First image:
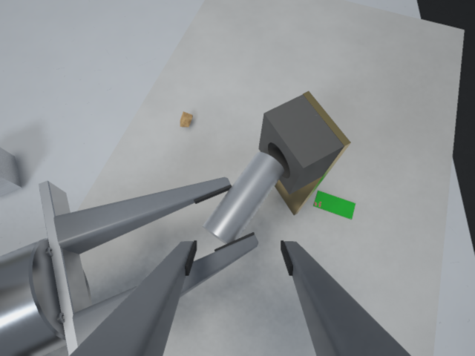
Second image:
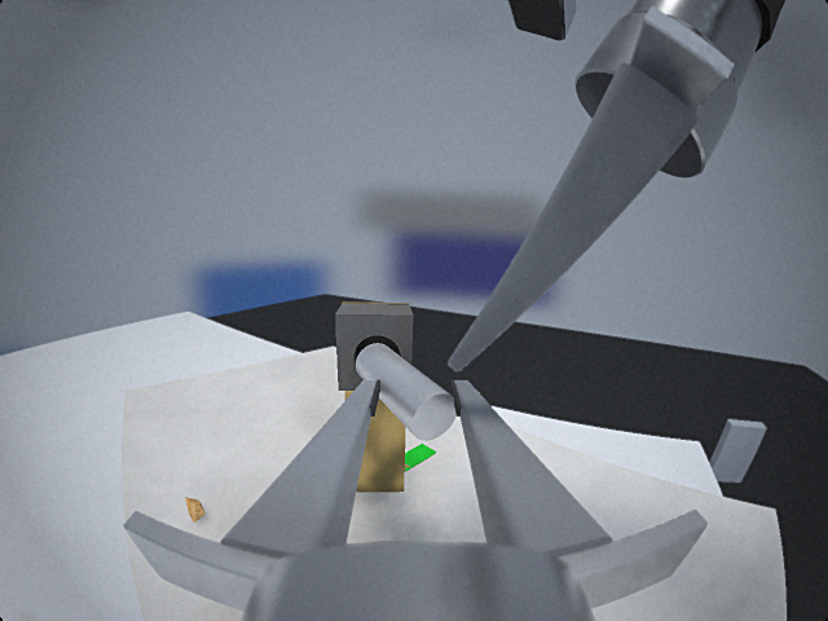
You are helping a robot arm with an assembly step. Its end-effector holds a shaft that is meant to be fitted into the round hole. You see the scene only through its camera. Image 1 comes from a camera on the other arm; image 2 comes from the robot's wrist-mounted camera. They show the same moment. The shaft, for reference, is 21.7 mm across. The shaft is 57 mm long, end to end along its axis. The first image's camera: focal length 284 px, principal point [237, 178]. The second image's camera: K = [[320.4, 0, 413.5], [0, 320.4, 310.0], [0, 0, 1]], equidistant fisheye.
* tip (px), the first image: [269, 163]
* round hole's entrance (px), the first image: [278, 160]
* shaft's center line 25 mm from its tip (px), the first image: [247, 193]
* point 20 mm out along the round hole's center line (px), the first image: [251, 174]
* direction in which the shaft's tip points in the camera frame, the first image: [0.57, -0.78, 0.26]
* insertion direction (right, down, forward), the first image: [0.87, -0.46, 0.19]
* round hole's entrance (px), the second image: [377, 358]
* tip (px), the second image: [374, 362]
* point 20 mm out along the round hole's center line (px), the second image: [376, 372]
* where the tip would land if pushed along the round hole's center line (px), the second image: [375, 358]
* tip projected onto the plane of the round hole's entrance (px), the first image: [277, 159]
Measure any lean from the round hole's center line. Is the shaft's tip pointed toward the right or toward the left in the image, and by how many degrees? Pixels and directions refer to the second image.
Toward the left, 25°
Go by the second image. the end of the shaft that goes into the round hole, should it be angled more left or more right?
right
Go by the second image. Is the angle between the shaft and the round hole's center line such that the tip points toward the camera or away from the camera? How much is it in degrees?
toward, 2°
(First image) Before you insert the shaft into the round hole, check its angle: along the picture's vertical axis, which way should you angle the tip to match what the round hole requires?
Down
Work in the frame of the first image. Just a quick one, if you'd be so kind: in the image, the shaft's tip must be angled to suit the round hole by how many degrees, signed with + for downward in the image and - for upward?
+25°
